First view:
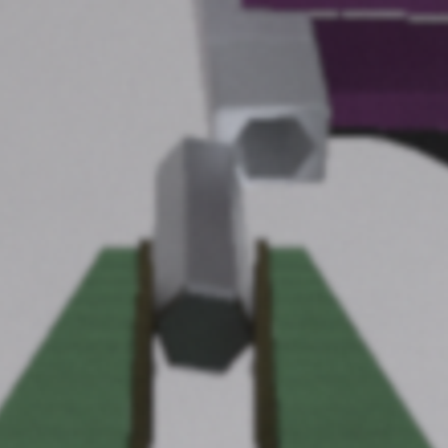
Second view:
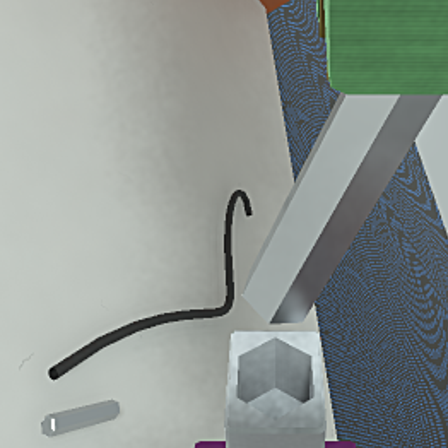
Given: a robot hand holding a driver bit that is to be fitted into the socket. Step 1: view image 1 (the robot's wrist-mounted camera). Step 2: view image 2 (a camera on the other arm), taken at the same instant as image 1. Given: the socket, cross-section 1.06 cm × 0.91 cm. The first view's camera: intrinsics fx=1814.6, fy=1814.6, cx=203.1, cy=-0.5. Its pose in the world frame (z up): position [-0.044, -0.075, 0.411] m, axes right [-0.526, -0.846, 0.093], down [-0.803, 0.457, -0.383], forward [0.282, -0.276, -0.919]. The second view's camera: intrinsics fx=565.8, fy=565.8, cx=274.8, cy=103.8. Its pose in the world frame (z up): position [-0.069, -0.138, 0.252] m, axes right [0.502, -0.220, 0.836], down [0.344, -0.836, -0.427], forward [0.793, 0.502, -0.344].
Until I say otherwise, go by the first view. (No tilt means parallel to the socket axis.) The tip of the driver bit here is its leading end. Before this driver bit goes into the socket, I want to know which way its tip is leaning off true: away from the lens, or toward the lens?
Away from the lens
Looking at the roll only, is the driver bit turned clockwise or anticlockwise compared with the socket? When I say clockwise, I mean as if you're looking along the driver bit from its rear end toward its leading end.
Clockwise
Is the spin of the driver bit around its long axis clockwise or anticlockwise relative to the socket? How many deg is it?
Clockwise, 11°
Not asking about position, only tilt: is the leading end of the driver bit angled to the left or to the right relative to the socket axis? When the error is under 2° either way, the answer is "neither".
neither
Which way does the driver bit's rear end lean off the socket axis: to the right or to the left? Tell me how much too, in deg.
Left, 1°
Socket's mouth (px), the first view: (271, 148)
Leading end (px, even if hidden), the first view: (198, 172)
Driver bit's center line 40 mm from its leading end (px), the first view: (203, 312)
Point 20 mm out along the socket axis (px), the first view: (291, 268)
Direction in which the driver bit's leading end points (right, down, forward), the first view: [-0.01, -0.23, 0.97]
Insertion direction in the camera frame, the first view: [-0.07, -0.56, 0.82]
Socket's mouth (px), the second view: (275, 376)
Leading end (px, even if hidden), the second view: (274, 298)
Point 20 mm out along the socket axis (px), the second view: (275, 264)
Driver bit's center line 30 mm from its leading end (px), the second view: (376, 115)
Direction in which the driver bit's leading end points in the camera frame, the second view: [-0.36, 0.81, 0.47]
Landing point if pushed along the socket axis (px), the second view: (274, 314)
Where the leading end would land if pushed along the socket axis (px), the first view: (196, 153)
